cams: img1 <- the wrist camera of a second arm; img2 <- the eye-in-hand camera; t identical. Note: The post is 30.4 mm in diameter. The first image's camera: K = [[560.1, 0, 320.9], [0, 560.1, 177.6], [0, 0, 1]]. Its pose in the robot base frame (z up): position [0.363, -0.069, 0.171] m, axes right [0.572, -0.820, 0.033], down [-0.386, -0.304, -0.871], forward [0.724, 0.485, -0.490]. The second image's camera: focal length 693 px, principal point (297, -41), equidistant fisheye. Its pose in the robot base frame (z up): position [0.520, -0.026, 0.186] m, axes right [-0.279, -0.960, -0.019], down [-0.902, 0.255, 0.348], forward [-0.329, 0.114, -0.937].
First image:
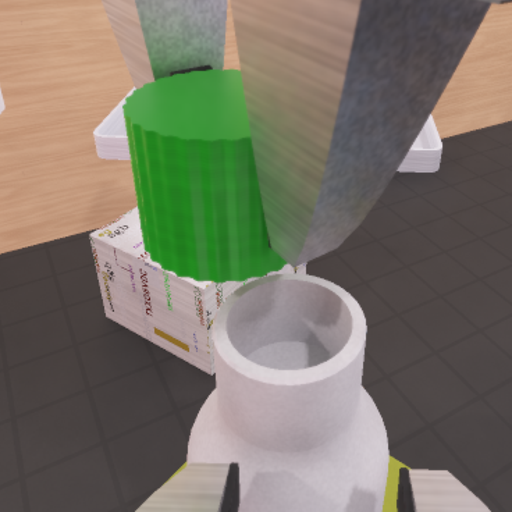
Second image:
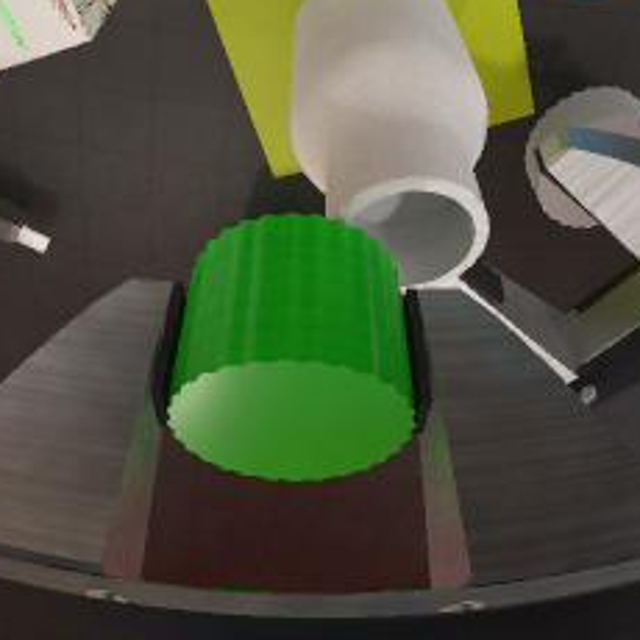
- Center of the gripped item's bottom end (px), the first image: (229, 228)
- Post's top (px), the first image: (289, 320)
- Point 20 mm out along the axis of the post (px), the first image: (290, 237)
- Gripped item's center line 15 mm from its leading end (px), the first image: (226, 166)
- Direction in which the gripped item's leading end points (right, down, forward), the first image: [-0.03, 0.87, 0.49]
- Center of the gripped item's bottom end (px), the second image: (295, 287)
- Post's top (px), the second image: (409, 241)
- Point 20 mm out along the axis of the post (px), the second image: (421, 323)
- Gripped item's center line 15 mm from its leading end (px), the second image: (293, 355)
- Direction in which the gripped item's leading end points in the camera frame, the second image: [0.02, -0.35, 0.94]
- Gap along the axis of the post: 11 mm
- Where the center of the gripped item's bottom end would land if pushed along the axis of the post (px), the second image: (296, 245)
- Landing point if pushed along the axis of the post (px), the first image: (232, 268)
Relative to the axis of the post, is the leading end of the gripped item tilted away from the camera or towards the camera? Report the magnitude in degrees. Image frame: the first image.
0°
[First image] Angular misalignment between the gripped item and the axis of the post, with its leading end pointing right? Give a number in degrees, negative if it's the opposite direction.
0
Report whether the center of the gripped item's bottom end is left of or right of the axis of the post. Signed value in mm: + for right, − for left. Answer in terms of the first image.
-12
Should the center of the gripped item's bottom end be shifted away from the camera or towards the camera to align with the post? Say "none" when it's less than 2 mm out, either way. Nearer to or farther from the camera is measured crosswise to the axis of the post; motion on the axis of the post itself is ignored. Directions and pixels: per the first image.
Towards
